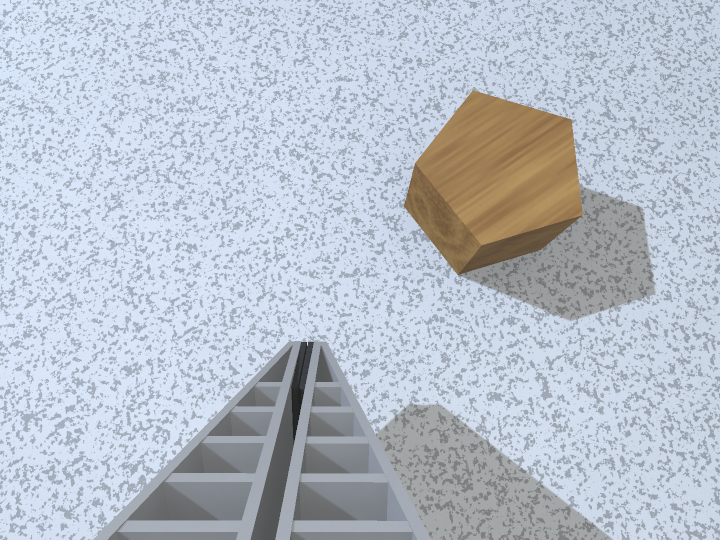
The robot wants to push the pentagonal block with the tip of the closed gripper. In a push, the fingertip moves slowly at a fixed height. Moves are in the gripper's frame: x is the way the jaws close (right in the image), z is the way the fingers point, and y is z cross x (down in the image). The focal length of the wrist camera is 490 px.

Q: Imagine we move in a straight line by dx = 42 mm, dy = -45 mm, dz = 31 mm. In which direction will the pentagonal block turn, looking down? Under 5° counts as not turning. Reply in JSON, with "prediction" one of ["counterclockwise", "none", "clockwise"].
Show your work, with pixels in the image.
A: The push goes from [308, 370] to [481, 154].
In the image, it goes mostly up.
The center of mass is at [489, 188]. Projected to the push's height, it's at [498, 173].
The push's line passes left of the center of mass.
Pushing up, left of the center of mass, turns it clockwise.
Answer: {"prediction": "clockwise"}

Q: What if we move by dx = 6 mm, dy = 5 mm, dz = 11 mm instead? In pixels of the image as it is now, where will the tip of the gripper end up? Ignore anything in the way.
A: [338, 366]

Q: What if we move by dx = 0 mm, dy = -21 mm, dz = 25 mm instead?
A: [315, 248]
